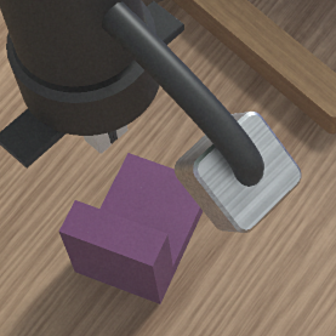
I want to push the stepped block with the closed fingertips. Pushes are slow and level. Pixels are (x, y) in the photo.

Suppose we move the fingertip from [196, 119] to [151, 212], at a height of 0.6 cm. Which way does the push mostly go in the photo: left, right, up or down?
down

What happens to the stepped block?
It slides along with almost no turn.
